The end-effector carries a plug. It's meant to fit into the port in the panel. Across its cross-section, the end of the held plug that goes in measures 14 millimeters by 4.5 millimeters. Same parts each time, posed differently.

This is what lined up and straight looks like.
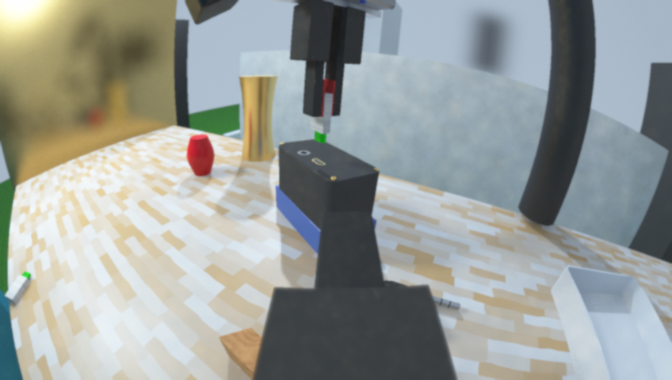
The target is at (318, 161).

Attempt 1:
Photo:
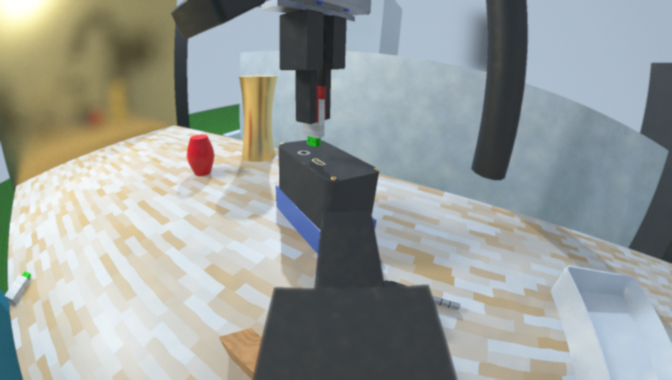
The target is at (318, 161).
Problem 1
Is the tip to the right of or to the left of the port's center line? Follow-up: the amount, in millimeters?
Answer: 5.2 mm left
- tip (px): (313, 145)

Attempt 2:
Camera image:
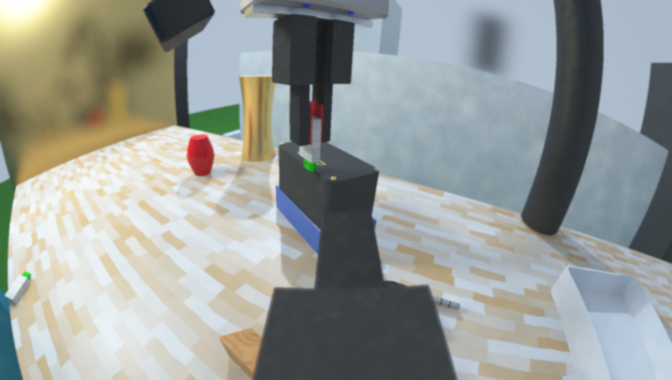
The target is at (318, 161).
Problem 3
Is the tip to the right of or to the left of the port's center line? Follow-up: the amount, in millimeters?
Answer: 7.1 mm left
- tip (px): (309, 168)

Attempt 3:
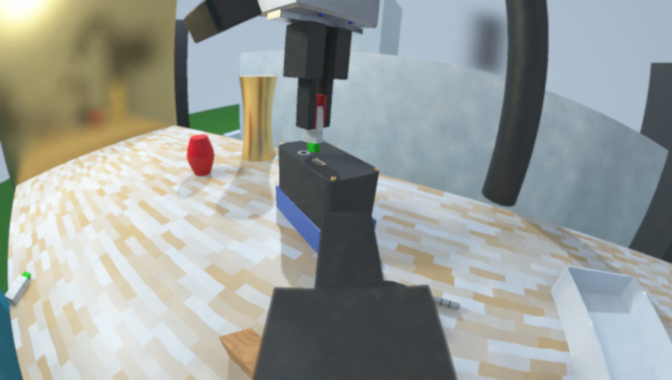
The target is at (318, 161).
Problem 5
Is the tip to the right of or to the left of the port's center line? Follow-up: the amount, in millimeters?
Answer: 5.4 mm left
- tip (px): (312, 151)

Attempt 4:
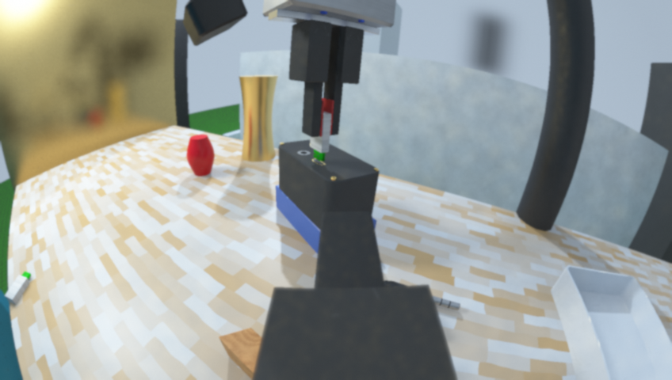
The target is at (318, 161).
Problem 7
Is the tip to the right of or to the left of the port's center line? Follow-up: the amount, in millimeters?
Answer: 0.1 mm right
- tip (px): (318, 158)

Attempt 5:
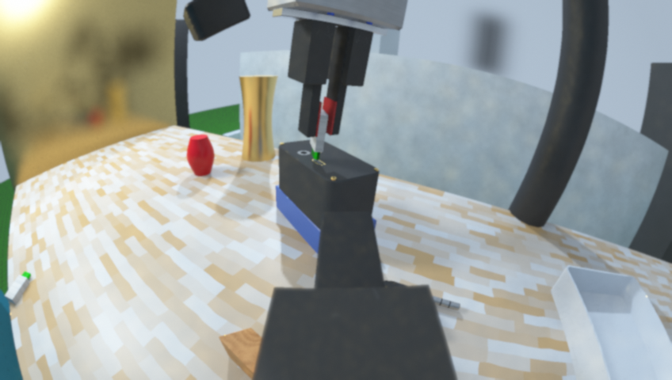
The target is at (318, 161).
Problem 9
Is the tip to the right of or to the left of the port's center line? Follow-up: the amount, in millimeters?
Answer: 3.0 mm left
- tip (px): (315, 156)

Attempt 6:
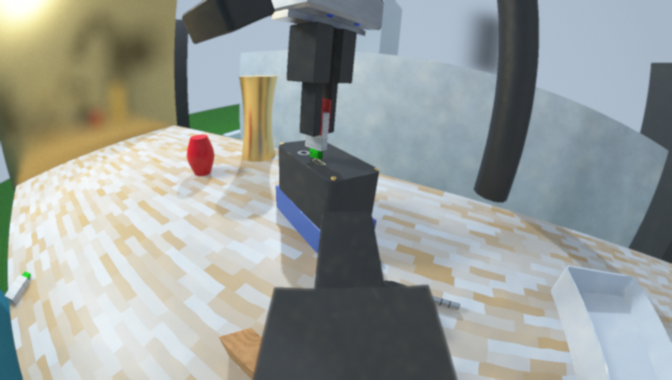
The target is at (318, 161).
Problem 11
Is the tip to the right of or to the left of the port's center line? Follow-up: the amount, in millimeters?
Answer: 2.8 mm left
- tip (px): (315, 157)

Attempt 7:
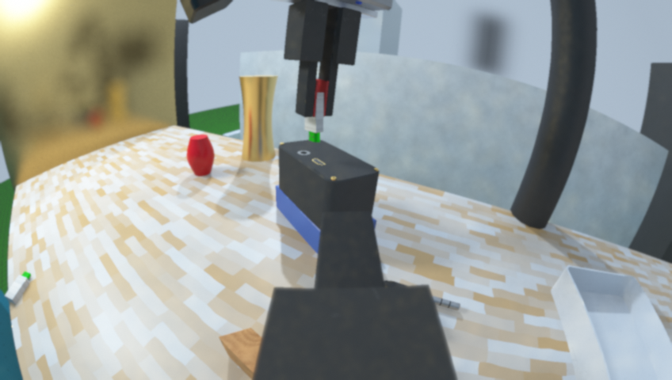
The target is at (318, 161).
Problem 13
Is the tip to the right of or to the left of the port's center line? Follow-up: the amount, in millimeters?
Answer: 4.8 mm left
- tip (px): (313, 141)
